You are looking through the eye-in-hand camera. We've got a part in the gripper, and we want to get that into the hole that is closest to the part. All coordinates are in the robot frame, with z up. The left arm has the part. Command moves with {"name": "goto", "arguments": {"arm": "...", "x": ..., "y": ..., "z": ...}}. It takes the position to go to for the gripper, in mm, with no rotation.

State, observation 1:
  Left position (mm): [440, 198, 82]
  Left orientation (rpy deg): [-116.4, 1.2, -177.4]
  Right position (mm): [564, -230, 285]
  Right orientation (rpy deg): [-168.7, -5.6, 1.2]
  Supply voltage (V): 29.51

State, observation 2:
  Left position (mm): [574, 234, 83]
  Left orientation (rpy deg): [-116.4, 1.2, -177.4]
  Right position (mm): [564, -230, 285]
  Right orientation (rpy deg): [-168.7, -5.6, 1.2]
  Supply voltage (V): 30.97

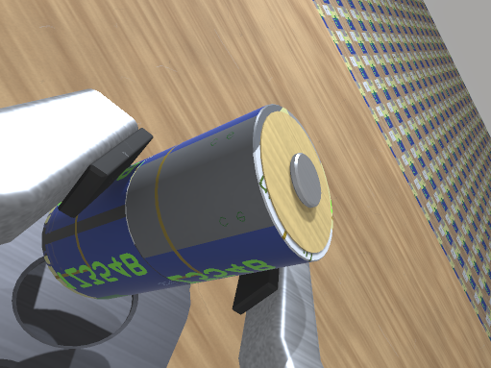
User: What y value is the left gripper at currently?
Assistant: 234
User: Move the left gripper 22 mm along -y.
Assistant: {"name": "goto", "arguments": {"arm": "left", "x": 574, "y": 212, "z": 83}}
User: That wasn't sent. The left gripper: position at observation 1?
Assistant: [440, 198, 82]
